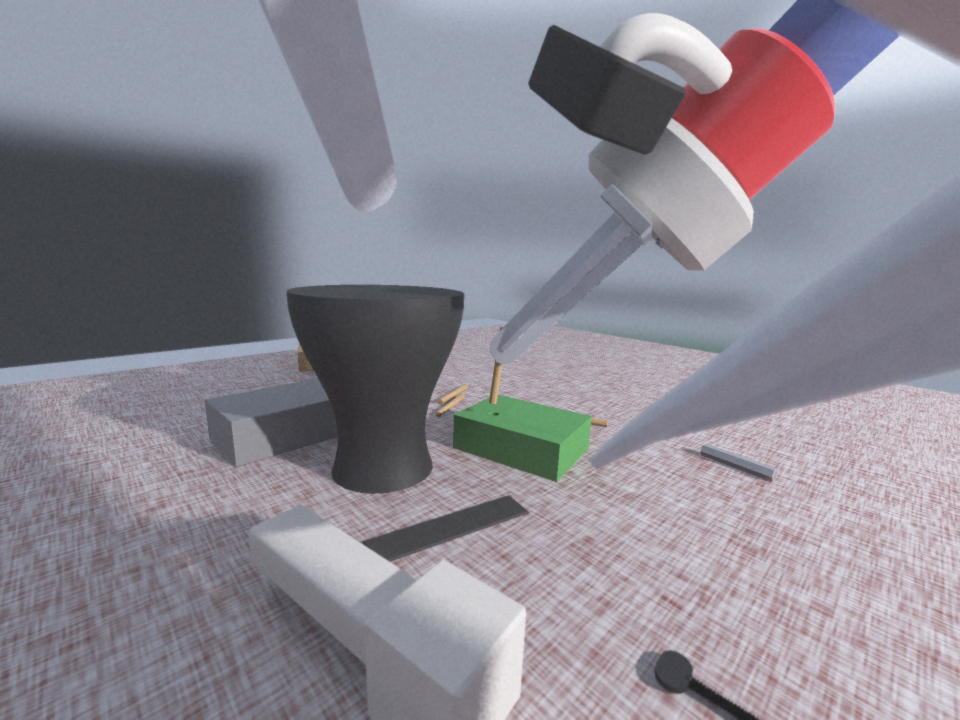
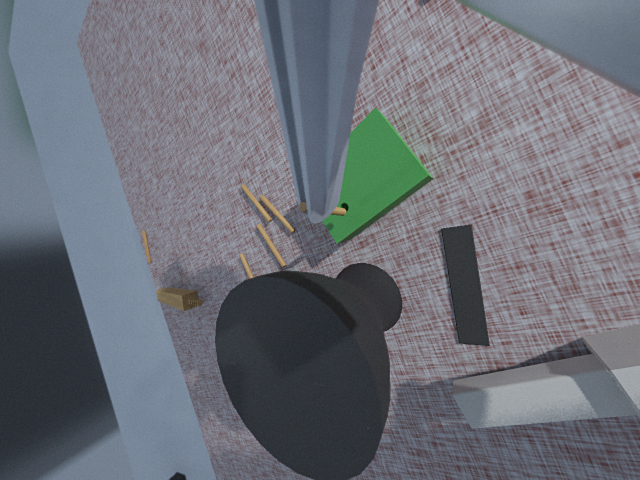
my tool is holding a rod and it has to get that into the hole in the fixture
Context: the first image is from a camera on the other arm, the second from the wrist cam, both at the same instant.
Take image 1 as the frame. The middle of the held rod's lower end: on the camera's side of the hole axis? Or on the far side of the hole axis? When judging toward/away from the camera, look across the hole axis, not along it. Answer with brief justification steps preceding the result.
Image 1: tip at [492, 403], hole at [493, 413]
Image 2: tip at [342, 212], hole at [344, 207]
Let g be the gap along the axis, d the offset away from image 1's camera, and s the offset to the right in image 1
s ≈ -1.2 mm
In image 1 it looks 6.7 mm out along the axis: 0.93 g + 0.36 d = 6.7
In image 2 it looks 0.8 mm out along the axis: 0.43 g + 0.82 d - 0.37 s = 0.8
Solving: g = 8.8 mm, d = -4.2 mm
So: Camera's side

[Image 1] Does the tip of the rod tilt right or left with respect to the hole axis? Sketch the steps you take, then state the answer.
Tip at [492, 403]
20 mm back along its center line: [497, 373]
If it were straight, that would be at [493, 372]
The difference has a component of 3.3 px right
At about 1.6 px/mm, that's 3.3 / 1.6 = 2.1 mm
Its tail end leans asin(2.1 / 20) = 6° that way, so its tip points left
So: Left

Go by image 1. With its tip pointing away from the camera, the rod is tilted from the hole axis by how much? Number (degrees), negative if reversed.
1

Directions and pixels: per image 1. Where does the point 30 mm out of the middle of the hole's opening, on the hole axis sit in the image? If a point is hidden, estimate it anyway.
[495, 369]

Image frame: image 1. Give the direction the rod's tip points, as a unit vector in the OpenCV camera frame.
[-0.14, 0.95, 0.26]

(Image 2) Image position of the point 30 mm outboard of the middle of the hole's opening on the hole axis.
[321, 208]

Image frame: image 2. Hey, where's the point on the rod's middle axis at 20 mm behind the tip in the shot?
[329, 210]

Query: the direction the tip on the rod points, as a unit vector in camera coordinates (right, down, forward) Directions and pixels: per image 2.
[0.46, -0.05, 0.88]

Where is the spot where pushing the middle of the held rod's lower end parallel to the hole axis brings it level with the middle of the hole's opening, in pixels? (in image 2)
[348, 211]

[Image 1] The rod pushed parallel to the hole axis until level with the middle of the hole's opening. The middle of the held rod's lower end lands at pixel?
[492, 415]

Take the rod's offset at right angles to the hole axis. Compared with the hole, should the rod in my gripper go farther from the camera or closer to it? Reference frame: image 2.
It should go farther from the camera.

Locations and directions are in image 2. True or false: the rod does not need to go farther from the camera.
False
